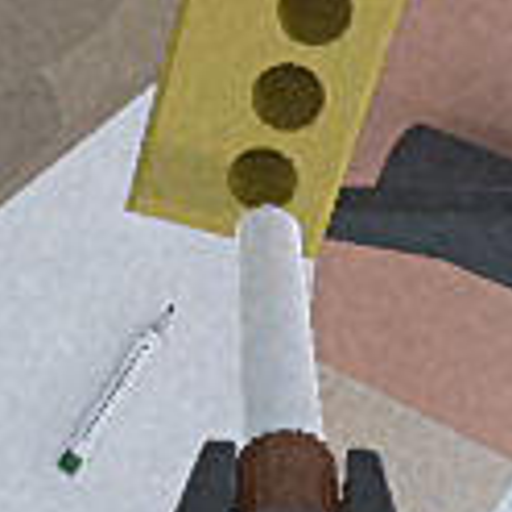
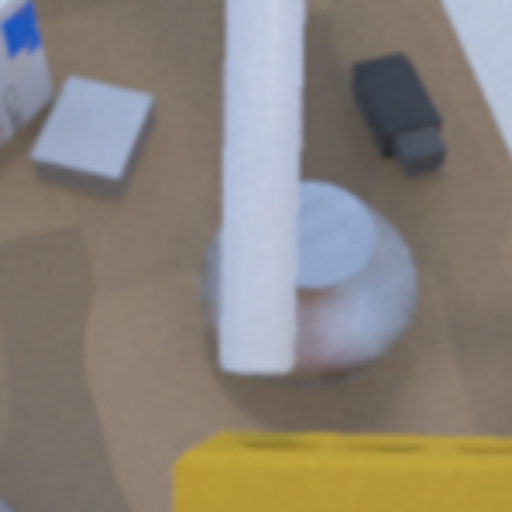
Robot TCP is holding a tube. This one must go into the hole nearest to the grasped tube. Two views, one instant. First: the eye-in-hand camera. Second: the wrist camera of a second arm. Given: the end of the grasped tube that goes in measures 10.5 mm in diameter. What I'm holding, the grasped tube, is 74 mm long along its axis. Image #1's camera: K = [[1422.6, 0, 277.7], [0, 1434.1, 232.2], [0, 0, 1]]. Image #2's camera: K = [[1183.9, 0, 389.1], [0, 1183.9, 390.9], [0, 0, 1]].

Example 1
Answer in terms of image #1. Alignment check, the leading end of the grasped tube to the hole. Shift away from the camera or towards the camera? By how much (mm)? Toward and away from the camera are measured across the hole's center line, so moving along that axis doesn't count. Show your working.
Image #1: tip at (266, 232), hole at (261, 180)
Image #2: tip at (256, 369), hole at (280, 444)
Let g be the gap along the axis, d the offset away from image #1's camera, and s the offset to the right in image #1
s ≈ 1.4 mm
In image #1 it looks 8.2 mm out along the axis: 0.45 g + 0.89 d - 0.01 s = 8.2
In image #2 it looks 10.6 mm out along the axis: 1.0 g - 0.01 d - 0.1 s = 10.6
Solving: g = 10.8 mm, d = 3.8 mm
So: Towards, 3.8 mm
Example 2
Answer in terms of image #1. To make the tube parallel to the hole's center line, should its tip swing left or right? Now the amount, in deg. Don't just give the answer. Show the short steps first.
Tip at (266, 232)
50 mm back along its center line: (281, 418)
If it were straight, that would be at (255, 417)
The difference has a component of 25.9 px right
At about 7.65 px/mm, that's 25.9 / 7.65 = 3.4 mm
Its back end leans asin(3.4 / 50) = 4° that way, so its tip points left
So: Right, 4 degrees
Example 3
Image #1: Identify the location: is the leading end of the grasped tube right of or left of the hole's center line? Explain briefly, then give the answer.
Tip at (266, 232), hole at (261, 180)
Gap along the axis ≈ 10.8 mm
Pushed straight in, it lands at (268, 201)
Its miss has a component of 8.4 px right
Scale that way ≈ 5.97 px/mm
Offset = 8.4 / 5.97 = 1.4 mm
So: Right
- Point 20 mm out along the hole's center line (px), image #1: (257, 239)
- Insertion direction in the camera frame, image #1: [0.02, -0.48, 0.88]
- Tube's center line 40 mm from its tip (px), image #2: (263, 81)
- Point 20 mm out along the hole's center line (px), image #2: (282, 305)
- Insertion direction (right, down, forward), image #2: [-0.02, 1.00, 0.05]
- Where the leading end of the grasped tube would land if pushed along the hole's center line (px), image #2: (255, 445)
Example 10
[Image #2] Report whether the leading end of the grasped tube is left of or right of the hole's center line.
Left
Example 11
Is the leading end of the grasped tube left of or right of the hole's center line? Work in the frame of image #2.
Left
